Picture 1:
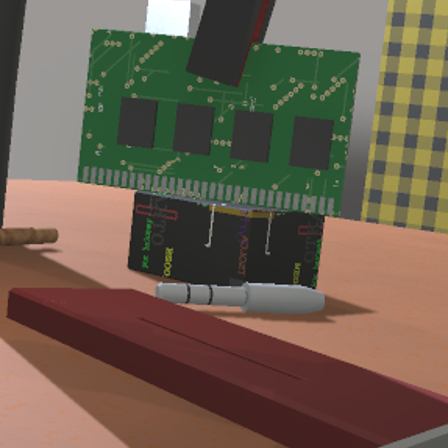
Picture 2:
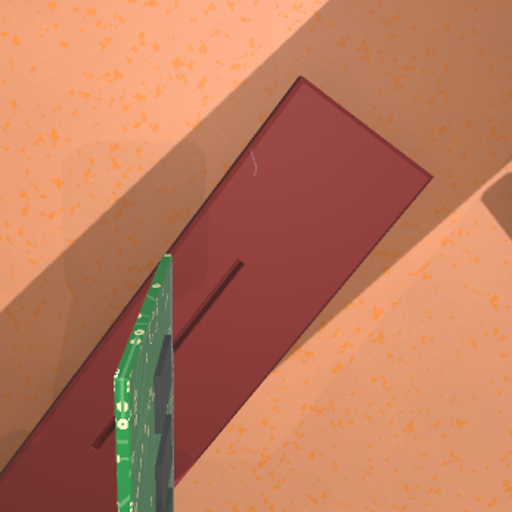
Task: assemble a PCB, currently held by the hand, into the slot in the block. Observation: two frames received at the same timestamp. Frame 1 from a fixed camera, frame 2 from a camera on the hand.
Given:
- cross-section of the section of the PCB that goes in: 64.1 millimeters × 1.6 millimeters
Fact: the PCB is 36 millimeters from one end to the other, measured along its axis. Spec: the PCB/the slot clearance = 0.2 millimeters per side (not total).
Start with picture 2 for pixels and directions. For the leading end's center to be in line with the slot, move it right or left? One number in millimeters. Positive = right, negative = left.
-4

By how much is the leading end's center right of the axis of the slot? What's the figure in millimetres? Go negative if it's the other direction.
4
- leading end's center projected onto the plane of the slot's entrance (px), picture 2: [188, 329]
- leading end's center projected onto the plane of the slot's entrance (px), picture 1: [189, 336]
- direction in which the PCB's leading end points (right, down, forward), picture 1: [-0.12, 0.99, 0.12]

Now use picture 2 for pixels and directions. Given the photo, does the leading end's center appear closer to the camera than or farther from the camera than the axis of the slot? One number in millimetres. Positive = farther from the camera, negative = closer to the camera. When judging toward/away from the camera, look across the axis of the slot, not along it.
-9
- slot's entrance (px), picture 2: [164, 359]
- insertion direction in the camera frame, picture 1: [-0.12, 0.98, 0.13]
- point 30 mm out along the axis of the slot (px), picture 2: [140, 446]
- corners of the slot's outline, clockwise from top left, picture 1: [138, 318], [145, 318], [303, 377], [296, 378]

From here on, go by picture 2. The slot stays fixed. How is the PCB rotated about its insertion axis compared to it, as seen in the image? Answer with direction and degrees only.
counterclockwise 36 degrees
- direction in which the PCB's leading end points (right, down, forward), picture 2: [0.00, -0.18, 0.98]
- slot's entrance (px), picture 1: [213, 345]
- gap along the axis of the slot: 32 mm
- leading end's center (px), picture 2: [169, 417]
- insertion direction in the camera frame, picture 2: [0.01, -0.18, 0.98]
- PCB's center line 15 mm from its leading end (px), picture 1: [211, 133]
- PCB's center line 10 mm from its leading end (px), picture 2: [161, 458]
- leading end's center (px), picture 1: [204, 199]
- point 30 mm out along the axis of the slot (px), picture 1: [227, 214]
